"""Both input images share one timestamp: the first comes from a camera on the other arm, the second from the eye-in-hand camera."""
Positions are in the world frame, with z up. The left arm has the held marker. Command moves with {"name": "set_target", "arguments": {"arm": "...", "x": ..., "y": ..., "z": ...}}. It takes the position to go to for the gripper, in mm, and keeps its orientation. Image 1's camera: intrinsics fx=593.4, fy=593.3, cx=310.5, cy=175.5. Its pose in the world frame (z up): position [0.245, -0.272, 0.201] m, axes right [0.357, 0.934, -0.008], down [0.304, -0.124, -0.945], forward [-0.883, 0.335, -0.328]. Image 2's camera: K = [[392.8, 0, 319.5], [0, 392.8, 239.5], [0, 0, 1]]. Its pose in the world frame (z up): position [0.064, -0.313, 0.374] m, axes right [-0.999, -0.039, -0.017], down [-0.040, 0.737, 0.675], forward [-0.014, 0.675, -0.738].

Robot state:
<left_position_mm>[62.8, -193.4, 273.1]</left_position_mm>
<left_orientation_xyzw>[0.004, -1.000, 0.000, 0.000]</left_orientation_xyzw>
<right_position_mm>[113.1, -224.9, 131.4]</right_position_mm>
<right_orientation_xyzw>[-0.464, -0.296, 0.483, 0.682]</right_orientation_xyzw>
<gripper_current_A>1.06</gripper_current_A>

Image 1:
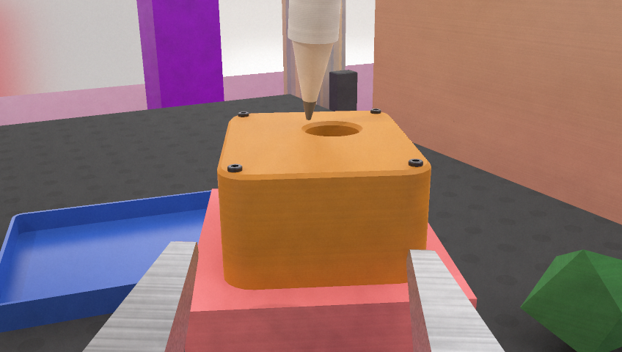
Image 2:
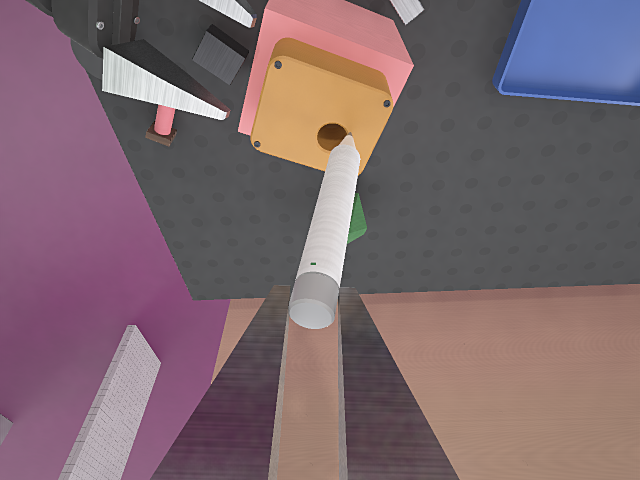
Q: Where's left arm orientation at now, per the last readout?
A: [0.004, -1.000, 0.000, 0.000]
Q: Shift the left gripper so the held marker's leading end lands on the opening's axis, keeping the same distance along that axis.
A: {"name": "set_target", "arguments": {"arm": "left", "x": 73.8, "y": -188.6, "z": 273.1}}
